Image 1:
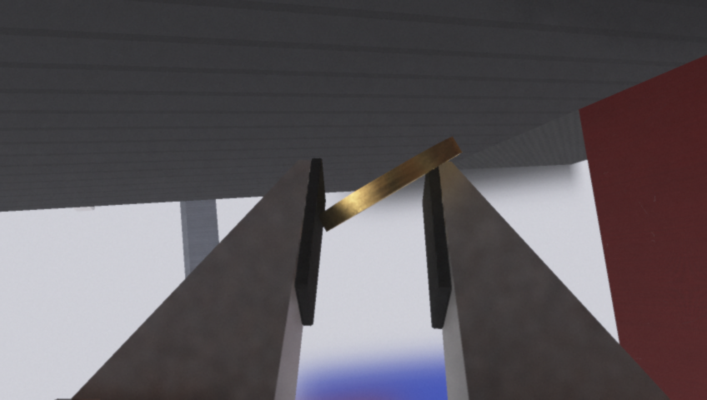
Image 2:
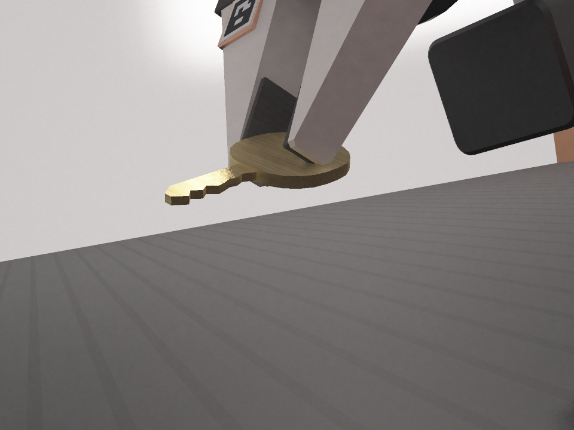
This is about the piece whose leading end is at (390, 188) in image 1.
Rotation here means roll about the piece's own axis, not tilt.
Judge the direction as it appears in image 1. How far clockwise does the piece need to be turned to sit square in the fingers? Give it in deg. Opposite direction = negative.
31

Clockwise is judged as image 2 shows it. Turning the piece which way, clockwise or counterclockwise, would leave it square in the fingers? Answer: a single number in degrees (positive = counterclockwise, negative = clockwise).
31

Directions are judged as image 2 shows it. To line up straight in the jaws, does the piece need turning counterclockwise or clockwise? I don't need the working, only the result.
Counterclockwise
